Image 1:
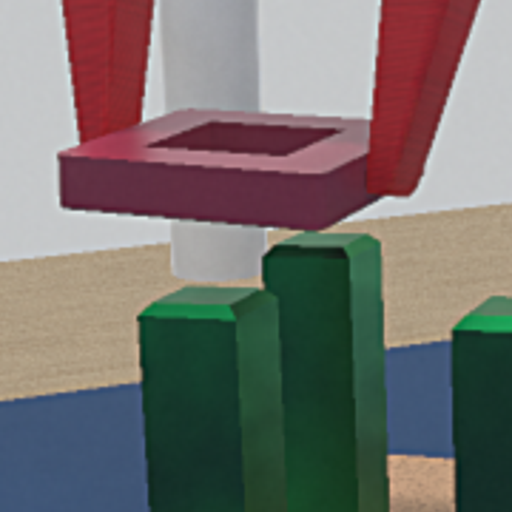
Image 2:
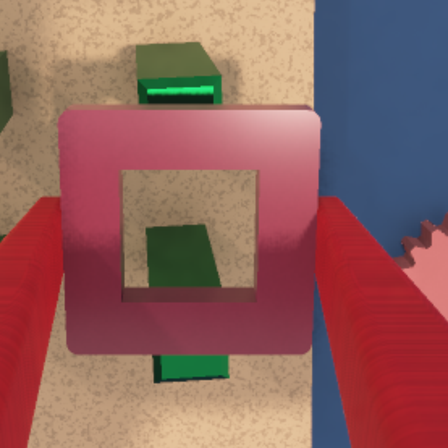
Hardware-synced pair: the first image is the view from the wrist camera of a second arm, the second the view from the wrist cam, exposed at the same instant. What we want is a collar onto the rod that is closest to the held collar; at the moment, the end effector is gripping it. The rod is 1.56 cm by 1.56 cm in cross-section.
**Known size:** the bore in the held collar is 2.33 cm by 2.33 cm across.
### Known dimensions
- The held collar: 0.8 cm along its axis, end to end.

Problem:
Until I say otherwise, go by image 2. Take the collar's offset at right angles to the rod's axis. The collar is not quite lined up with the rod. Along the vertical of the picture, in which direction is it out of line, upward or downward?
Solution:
Downward

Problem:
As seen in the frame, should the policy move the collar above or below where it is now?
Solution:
Above

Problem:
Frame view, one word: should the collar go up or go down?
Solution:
up

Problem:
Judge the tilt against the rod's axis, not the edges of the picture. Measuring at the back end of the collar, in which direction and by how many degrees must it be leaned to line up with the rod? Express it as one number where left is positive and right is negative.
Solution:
-4°

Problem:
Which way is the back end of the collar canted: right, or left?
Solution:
It's canted left.

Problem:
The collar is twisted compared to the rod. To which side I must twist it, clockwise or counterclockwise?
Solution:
Counterclockwise

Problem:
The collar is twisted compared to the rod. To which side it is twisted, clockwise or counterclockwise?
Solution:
Clockwise

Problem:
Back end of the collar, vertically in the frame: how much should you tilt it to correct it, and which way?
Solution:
3°, down

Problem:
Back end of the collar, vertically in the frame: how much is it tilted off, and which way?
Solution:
3°, up

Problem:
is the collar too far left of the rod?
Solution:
no
